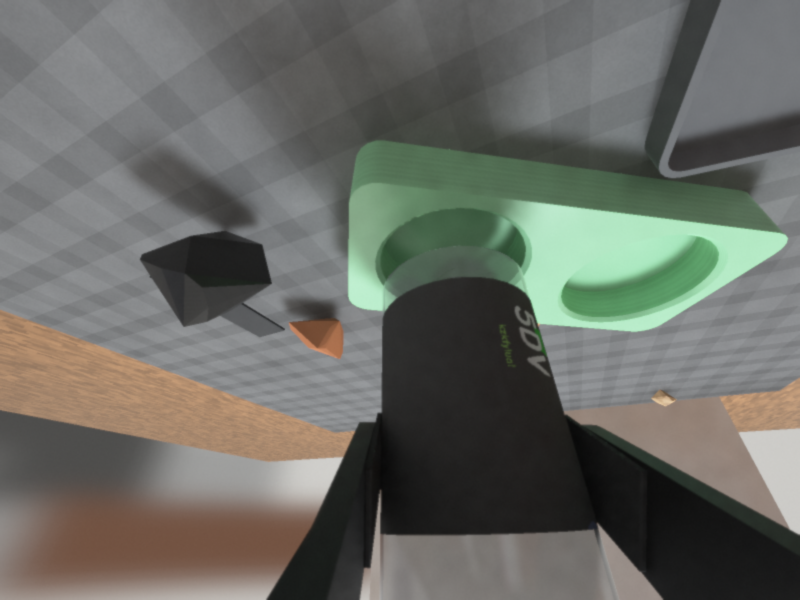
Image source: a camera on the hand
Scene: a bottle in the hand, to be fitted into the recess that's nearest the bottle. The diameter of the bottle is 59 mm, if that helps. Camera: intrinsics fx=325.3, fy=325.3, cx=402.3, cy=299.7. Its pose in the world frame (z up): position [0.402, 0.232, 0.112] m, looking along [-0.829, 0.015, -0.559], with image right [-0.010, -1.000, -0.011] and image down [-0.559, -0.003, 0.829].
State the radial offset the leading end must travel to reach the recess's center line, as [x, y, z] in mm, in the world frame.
[7.6, 0.3, 0.0]
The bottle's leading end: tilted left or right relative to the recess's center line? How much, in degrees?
left, 2°
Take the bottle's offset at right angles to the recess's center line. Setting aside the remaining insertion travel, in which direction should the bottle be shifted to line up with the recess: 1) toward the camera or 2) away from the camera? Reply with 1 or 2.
1
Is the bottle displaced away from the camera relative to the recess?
Yes
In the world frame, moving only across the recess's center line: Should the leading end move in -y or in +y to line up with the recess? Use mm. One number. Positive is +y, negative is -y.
0.3
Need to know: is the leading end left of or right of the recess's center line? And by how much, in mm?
left, 1.0 mm
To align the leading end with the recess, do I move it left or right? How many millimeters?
right, 1.0 mm
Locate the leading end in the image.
(451, 290)
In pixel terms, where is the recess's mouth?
(451, 268)
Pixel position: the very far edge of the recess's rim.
(455, 306)
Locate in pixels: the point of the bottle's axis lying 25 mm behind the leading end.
(458, 342)
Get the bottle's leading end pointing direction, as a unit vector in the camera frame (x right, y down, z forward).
[-0.03, -0.83, 0.56]
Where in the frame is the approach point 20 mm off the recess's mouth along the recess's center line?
(455, 308)
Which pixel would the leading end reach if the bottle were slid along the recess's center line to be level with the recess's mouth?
(450, 279)
